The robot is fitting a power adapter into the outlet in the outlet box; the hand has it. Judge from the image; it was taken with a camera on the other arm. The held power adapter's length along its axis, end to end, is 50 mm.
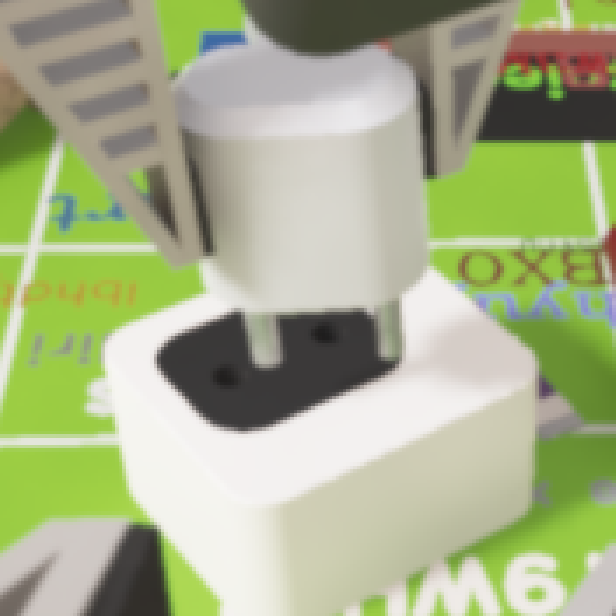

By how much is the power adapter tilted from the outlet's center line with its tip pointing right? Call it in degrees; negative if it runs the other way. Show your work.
Tip at [330, 355]
30 mm back along its center line: [307, 196]
If it were straight, that would be at [318, 188]
The difference has a component of 12.3 px left
At about 7.21 px/mm, that's 12.3 / 7.21 = 1.7 mm
Its rear end leans asin(1.7 / 30) = 3° that way, so its tip points right
Answer: 3

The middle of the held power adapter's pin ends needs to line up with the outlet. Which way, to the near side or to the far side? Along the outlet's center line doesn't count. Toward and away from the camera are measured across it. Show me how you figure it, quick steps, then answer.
Tip at [330, 355], outlet at [280, 353]
Gap along the axis ≈ 12.1 mm
Pushed straight in, it lands at [334, 414]
Its miss has a component of 64.3 px to the near side
Scale that way ≈ 4.0 px/mm
Offset = 64.3 / 4.0 = 16.1 mm
Answer: far side

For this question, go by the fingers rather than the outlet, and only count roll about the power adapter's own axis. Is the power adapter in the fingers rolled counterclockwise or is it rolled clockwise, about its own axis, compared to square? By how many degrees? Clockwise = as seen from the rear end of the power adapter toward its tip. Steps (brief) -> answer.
Across its tip, its midline runs from [254, 359] to [406, 350]
Square in the fingers, that would run from [260, 381] to [398, 329]
So it's rolled about 25° clockwise
Answer: clockwise, 25°

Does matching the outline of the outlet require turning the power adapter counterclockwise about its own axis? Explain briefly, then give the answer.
Across its tip, its midline runs from [254, 359] to [406, 350]
Matched to the outlet, that would run from [265, 388] to [392, 323]
So it's rolled about 34° clockwise
Answer: yes

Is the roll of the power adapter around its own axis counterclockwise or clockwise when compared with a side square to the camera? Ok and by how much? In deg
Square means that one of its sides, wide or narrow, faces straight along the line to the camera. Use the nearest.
clockwise, 6°

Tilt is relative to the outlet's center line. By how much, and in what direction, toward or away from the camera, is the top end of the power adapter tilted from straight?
3° toward the camera

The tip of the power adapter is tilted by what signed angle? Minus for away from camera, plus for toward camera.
-3°

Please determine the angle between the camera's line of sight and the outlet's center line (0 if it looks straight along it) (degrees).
51°
